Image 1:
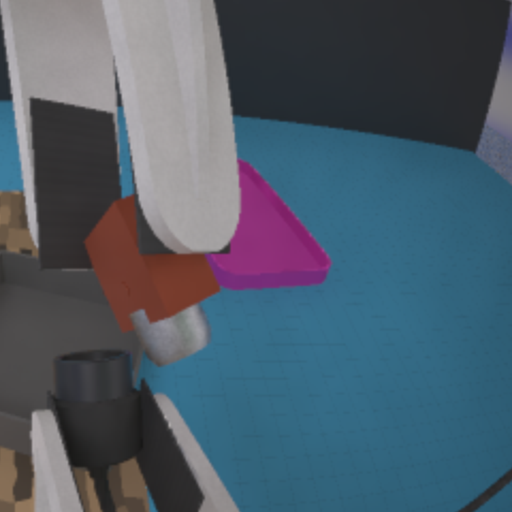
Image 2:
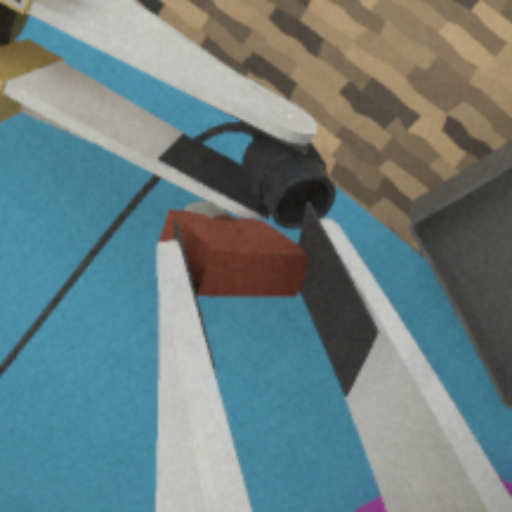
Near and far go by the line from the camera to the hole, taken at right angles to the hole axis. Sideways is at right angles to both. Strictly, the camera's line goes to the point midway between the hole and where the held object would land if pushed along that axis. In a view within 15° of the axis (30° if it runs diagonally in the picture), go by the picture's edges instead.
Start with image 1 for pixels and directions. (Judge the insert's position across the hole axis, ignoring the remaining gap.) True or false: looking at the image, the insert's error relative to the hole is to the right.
True
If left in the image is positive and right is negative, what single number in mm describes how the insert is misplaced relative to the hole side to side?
-18.9 mm
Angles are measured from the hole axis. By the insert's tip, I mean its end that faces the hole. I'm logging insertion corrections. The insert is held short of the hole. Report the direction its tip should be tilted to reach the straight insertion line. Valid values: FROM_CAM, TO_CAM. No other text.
FROM_CAM
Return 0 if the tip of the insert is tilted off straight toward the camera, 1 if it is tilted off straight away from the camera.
0
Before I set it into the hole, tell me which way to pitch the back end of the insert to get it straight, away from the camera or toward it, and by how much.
Toward the camera by 3°
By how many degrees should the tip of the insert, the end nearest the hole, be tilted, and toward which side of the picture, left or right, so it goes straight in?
20° to the left
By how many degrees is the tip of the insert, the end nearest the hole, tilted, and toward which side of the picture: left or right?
20° to the right
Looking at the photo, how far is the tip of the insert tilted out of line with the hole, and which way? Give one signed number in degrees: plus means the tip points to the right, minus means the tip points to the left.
20°
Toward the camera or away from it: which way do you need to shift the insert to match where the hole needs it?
Away
